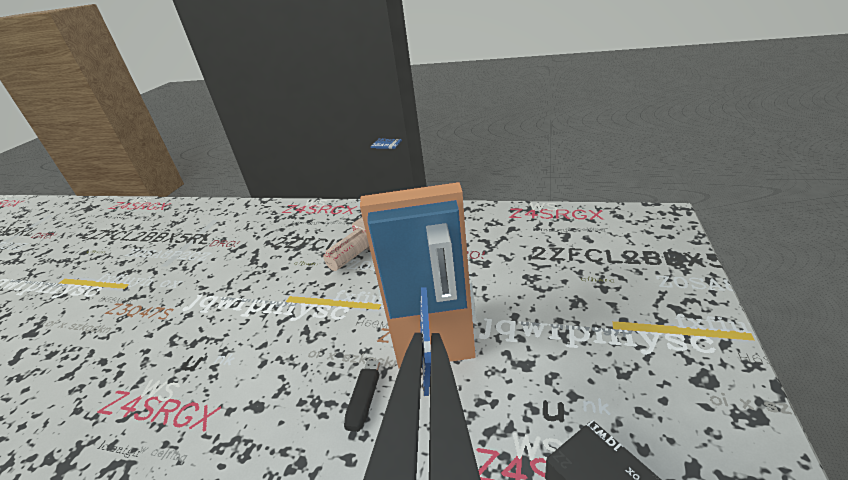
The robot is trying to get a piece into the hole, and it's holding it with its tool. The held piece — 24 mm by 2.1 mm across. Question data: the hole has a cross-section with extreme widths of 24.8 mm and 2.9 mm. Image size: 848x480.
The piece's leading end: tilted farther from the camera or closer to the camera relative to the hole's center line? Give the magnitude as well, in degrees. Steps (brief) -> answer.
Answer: Leading end at [423, 306]
30 mm back along its center line: [426, 375]
If it were straight, that would be at [429, 366]
The difference has a component of 9.6 px farther from the camera
At about 1.88 px/mm, that's 9.6 / 1.88 = 5.1 mm
Its tail end leans asin(5.1 / 30) = 10° that way, so its leading end points closer to the camera
Answer: 10° closer
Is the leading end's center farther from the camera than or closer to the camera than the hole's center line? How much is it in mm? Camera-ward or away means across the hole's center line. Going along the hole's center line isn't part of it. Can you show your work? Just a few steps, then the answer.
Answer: Leading end at [423, 306], hole at [443, 273]
Gap along the axis ≈ 11.4 mm
Pushed straight in, it lands at [421, 287]
Its miss has a component of 11.3 px farther from the camera
Scale that way ≈ 1.84 px/mm
Offset = 11.3 / 1.84 = 6.1 mm
Answer: 6.1 mm farther
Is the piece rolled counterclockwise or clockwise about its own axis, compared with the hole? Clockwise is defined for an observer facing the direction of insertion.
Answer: clockwise
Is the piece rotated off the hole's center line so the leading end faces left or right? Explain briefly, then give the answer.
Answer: Leading end at [423, 306]
30 mm back along its center line: [426, 375]
If it were straight, that would be at [429, 366]
The difference has a component of 3.9 px left
At about 2.87 px/mm, that's 3.9 / 2.87 = 1.4 mm
Its tail end leans asin(1.4 / 30) = 3° that way, so its leading end points right
Answer: right
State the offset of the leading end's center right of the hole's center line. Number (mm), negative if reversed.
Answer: -10.0
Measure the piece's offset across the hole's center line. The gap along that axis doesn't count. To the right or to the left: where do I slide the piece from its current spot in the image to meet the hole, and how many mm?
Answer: To the right, 10.0 mm
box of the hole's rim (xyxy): [436, 248, 449, 295]
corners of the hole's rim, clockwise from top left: [436, 249], [444, 248], [449, 295], [442, 295]
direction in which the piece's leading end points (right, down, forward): [-0.05, -0.70, 0.71]
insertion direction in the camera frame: [-0.07, -0.56, 0.82]
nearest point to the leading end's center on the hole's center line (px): [446, 291]
